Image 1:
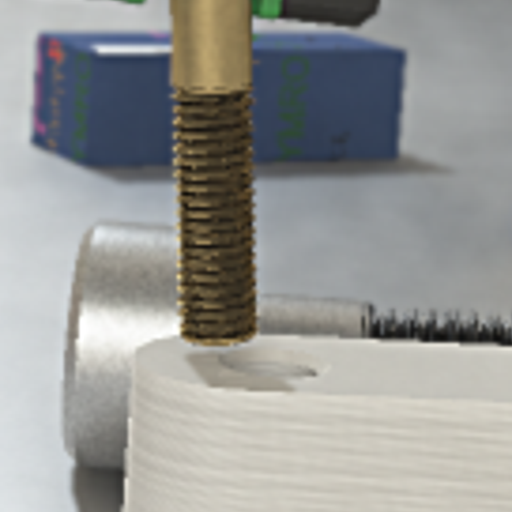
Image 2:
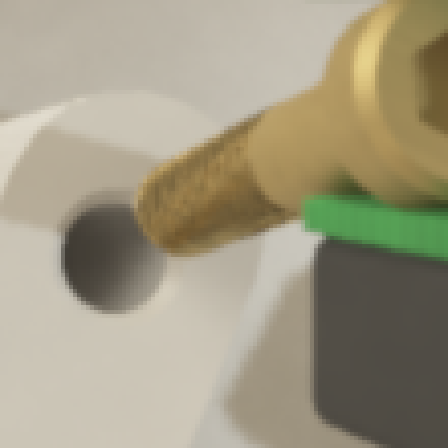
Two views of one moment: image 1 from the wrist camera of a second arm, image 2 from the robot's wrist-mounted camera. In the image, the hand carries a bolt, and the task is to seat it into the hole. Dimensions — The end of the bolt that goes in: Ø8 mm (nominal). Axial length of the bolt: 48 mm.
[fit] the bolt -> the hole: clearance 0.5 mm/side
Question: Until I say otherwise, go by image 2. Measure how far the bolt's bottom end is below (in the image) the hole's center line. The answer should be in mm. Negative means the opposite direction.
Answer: -3.7
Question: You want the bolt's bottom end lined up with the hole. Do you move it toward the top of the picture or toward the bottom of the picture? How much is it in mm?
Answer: 3.7 mm down
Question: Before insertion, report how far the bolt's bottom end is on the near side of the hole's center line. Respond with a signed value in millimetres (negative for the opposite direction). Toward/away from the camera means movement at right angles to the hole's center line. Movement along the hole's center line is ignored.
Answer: -4.8
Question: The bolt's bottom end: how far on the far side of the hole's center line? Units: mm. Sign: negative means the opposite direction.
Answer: +4.8
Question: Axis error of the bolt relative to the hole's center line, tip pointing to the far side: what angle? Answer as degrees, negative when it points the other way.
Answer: +1
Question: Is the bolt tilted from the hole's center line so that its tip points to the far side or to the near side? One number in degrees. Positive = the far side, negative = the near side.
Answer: +1
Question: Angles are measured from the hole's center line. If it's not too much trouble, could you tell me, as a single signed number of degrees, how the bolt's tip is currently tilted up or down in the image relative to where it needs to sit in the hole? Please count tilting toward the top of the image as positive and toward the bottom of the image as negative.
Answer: -6°
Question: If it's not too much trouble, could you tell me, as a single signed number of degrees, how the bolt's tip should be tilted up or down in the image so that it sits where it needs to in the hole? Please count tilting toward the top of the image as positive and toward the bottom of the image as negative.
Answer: +6°
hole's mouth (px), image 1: [274, 362]
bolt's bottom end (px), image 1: [218, 334]
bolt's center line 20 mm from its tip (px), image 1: [213, 136]
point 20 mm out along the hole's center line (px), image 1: [289, 161]
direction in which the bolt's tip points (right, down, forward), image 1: [0.01, 0.98, 0.21]
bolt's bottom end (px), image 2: [181, 208]
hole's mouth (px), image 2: [118, 257]
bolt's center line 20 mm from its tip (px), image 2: [274, 168]
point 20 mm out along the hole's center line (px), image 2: [207, 258]
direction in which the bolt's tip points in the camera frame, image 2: [-0.18, 0.21, 0.96]
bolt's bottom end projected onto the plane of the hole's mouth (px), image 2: [173, 209]
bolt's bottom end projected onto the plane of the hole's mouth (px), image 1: [217, 353]
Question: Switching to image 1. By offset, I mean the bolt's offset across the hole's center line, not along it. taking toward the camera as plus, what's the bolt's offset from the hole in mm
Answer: -2.2 mm
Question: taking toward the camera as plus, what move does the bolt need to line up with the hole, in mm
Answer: +2.2 mm
